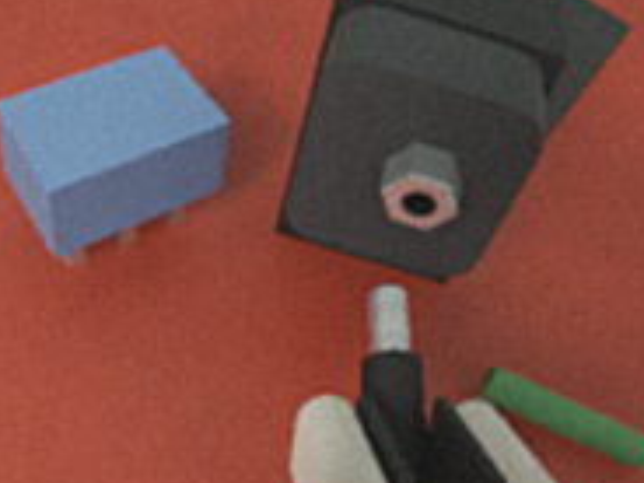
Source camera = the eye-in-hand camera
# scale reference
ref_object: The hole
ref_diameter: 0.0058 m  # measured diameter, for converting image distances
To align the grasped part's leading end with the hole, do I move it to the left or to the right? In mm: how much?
2.3 mm right
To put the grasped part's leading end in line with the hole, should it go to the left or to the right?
Right
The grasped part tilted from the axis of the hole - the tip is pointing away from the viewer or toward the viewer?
Toward
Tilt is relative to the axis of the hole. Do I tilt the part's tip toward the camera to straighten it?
No.
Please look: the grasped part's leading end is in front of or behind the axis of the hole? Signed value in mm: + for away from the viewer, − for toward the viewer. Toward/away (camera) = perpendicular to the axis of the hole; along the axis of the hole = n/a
2.2
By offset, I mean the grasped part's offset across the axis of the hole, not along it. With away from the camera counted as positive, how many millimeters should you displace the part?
-2.2 mm
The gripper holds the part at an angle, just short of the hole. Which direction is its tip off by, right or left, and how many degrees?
Left, 14 degrees
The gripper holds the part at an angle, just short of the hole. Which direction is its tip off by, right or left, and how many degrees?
Left, 14 degrees
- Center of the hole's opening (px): (418, 204)
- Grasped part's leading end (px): (387, 290)
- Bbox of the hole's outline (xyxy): [400, 191, 436, 217]
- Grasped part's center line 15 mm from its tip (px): (392, 388)
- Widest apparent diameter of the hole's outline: 37 px
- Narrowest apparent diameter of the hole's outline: 25 px
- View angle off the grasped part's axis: 64°
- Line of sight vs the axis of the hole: 46°
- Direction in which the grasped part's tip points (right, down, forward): [0.04, -0.86, 0.51]
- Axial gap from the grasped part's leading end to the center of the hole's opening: 15.9 mm
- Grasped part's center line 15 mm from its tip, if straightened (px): (368, 378)
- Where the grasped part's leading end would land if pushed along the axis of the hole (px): (402, 211)
